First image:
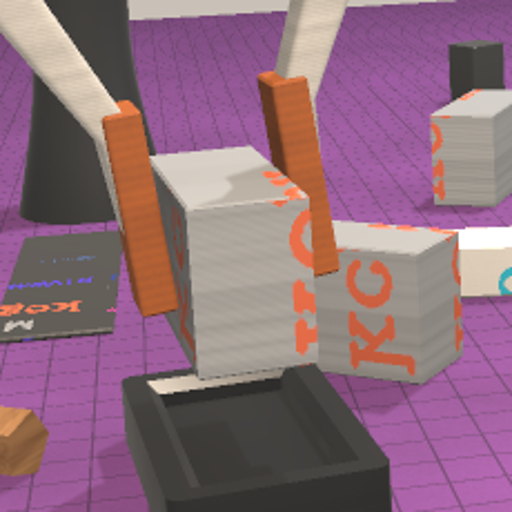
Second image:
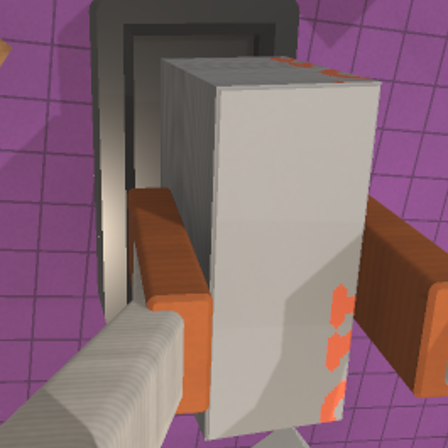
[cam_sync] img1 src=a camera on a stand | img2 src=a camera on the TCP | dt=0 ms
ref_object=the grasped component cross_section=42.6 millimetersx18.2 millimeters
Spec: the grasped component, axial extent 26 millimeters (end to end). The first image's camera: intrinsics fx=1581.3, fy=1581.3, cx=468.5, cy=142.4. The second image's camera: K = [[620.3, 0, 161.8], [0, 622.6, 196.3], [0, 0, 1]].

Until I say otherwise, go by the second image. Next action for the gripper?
It's lined up and straight, so slide it straight in.
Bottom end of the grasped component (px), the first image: (233, 332)
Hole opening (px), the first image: (244, 417)
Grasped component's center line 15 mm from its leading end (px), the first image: (226, 242)
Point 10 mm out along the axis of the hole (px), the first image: (240, 359)
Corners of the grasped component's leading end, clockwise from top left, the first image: (158, 305), (262, 291), (319, 364), (198, 381)
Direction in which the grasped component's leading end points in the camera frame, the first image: [0.04, 0.98, 0.19]
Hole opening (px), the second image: (197, 172)
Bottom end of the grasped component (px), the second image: (217, 200)
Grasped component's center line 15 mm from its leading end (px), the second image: (252, 237)
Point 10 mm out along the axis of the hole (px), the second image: (214, 190)
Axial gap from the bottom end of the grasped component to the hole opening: 1.47 cm
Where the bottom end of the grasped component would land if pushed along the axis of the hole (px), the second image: (192, 173)
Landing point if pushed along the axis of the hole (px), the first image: (239, 419)
